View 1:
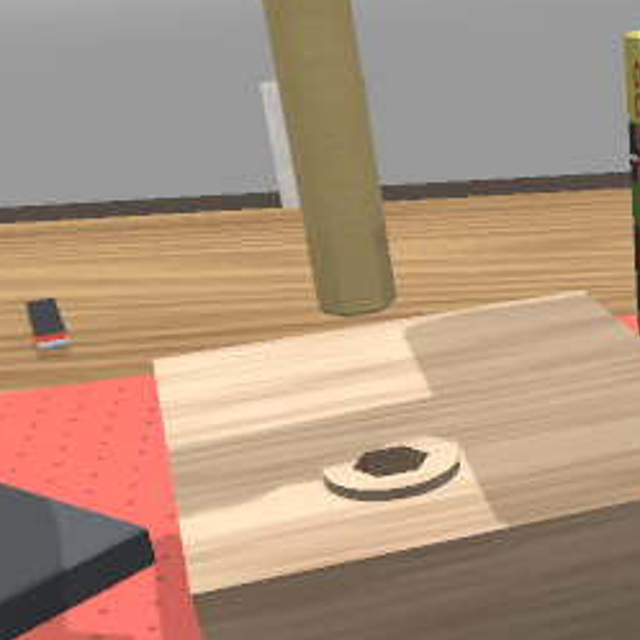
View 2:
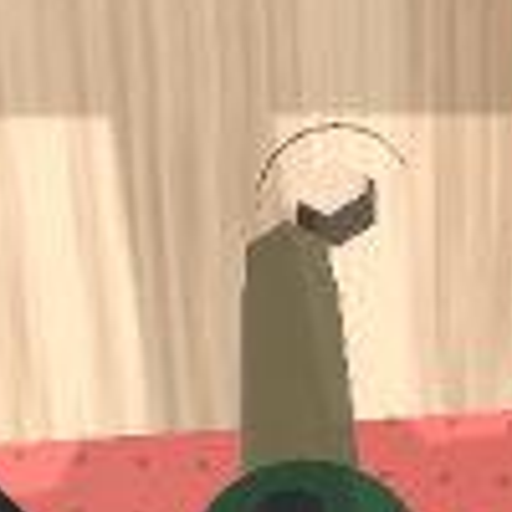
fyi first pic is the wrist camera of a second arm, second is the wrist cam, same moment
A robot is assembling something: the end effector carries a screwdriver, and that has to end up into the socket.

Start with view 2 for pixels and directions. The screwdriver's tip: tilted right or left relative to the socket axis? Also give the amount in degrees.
3 degrees right
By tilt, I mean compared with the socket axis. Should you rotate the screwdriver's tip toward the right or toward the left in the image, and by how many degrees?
Toward the left, 3°
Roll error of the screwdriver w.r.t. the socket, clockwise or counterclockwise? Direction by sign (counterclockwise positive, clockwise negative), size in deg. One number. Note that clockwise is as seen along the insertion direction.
0
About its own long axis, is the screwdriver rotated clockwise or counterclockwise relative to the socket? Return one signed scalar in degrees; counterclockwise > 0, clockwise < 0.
0
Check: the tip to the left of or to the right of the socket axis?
left
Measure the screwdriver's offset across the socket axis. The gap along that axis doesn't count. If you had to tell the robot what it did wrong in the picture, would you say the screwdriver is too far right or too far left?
I'd say it's too far left.
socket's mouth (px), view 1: [390, 461]
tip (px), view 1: [359, 308]
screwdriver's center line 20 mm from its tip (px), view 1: [330, 140]
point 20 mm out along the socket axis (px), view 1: [366, 309]
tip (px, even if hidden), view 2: [288, 263]
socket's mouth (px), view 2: [335, 204]
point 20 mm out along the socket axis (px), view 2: [353, 265]
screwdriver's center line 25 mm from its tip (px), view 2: [293, 354]
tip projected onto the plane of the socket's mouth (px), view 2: [277, 208]
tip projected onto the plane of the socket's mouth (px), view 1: [380, 442]
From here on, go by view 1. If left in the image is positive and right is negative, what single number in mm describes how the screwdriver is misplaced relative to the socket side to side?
+1 mm
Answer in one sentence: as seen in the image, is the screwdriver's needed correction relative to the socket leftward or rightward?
Its needed correction is rightward.
